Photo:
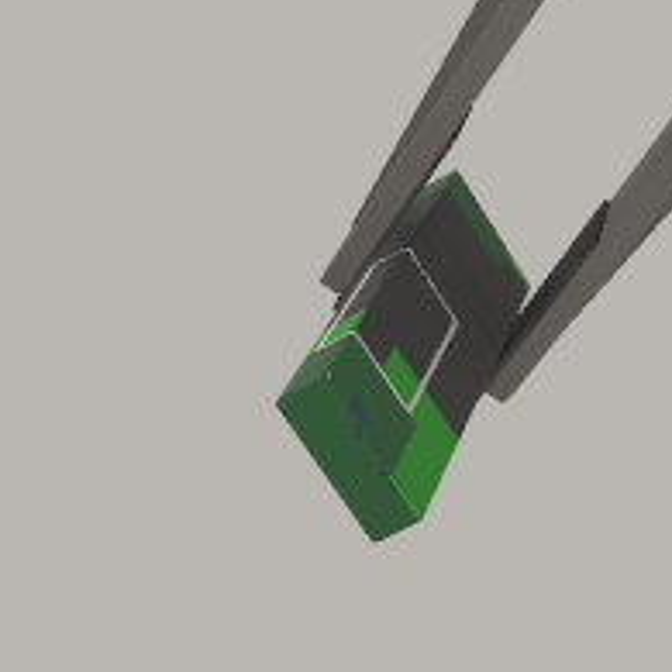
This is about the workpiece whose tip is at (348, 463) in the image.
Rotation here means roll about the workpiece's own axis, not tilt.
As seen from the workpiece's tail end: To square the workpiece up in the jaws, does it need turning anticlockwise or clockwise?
clockwise
